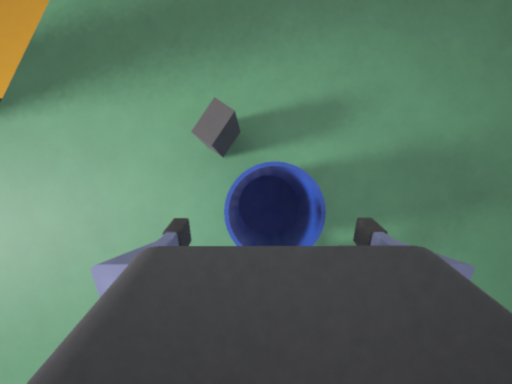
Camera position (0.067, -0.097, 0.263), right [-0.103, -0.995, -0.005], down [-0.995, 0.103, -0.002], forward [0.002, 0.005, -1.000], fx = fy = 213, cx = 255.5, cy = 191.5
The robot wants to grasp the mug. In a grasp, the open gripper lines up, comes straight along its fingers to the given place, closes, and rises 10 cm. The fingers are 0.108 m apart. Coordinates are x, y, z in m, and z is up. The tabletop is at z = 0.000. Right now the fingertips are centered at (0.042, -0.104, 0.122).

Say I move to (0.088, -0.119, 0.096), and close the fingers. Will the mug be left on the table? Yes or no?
Yes

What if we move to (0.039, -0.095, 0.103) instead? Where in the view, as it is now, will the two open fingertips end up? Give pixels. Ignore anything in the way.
(187, 229) and (331, 229)

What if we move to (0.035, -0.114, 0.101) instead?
(212, 232) and (355, 232)
